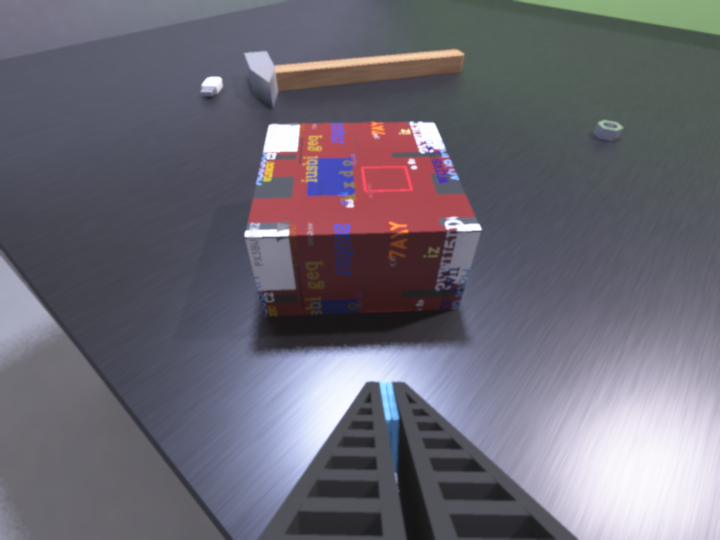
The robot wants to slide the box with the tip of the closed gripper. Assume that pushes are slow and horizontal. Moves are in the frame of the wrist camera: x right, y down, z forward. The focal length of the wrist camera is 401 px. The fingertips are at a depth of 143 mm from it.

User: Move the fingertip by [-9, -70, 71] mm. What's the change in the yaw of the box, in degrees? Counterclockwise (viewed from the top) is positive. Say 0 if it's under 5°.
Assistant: 0
